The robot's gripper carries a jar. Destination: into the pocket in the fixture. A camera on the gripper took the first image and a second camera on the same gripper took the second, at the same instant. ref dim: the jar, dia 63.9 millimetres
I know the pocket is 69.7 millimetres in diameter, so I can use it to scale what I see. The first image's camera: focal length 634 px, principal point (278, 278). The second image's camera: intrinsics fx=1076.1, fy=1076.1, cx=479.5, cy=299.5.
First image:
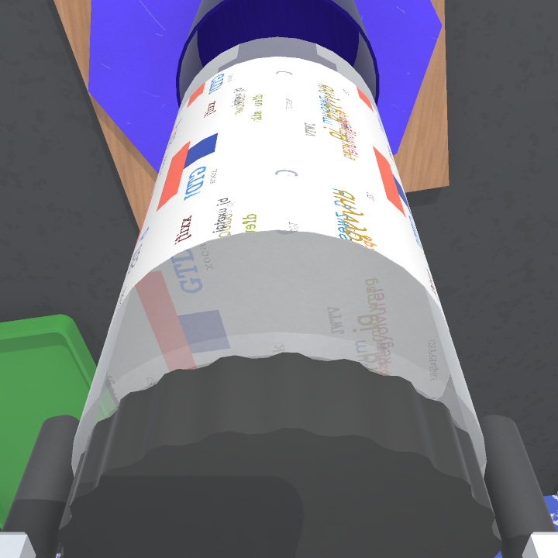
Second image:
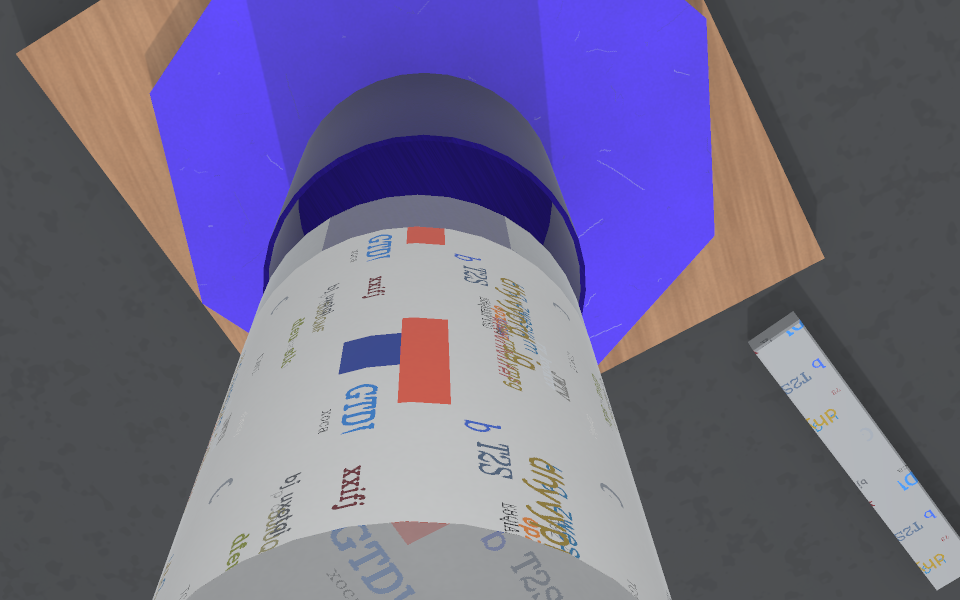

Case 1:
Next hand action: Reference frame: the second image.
It's lined up and straight, so slide it straight in.
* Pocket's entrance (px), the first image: (277, 94)
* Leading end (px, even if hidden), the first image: (278, 138)
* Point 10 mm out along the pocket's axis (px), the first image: (277, 105)
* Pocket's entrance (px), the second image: (425, 292)
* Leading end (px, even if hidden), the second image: (420, 347)
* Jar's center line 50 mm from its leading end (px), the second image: (417, 491)
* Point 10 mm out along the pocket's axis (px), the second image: (425, 310)
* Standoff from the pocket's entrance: 32 mm
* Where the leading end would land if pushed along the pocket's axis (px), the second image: (421, 284)
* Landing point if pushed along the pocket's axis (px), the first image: (278, 100)

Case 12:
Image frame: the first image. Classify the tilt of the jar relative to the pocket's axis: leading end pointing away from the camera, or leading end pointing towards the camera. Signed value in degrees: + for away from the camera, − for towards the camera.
-0.1

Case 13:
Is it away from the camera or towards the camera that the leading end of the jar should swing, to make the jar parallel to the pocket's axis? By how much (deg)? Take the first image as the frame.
Away, 0.1°
